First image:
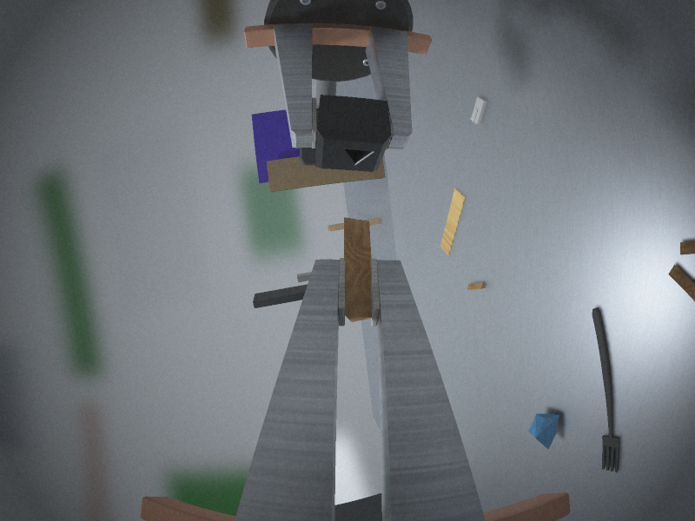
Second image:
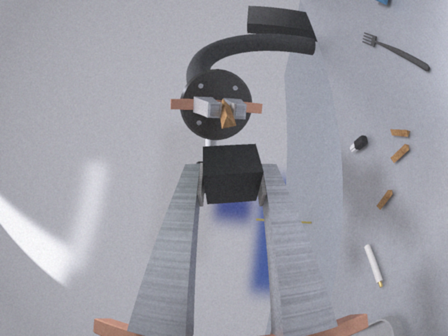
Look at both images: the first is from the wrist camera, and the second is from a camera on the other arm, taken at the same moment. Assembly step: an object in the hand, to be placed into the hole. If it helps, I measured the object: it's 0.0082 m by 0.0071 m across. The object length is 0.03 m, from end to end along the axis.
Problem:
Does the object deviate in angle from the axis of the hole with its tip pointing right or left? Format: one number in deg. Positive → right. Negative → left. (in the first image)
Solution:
-1

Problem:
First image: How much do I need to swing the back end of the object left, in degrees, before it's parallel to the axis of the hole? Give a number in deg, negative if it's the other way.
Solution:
+1

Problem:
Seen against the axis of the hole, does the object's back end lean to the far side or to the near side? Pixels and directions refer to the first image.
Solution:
near side

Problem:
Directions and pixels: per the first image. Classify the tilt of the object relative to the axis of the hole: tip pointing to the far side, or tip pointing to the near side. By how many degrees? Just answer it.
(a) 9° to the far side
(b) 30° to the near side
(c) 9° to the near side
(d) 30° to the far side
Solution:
a

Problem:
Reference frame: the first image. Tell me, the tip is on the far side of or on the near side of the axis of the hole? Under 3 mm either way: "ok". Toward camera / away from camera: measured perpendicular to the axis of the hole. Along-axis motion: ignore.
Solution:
far side

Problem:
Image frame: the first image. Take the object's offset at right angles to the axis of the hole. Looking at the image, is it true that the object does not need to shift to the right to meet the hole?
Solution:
No

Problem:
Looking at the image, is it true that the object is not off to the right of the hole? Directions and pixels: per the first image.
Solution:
Yes
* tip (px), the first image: (354, 222)
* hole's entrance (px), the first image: (357, 155)
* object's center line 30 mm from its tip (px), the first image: (356, 318)
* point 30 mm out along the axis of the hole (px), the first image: (358, 241)
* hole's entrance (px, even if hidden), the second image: (233, 159)
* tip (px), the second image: (228, 123)
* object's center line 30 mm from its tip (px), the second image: (224, 104)
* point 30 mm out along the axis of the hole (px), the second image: (227, 122)
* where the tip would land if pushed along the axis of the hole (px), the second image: (232, 151)
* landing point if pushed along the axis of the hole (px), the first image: (353, 164)

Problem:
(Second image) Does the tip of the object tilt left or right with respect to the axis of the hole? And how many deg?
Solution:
right, 1°

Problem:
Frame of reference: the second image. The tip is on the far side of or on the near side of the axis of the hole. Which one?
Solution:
near side

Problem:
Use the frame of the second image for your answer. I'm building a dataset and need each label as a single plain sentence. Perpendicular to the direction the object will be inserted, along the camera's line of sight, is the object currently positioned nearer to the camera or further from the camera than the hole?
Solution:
It is positioned nearer to the camera.
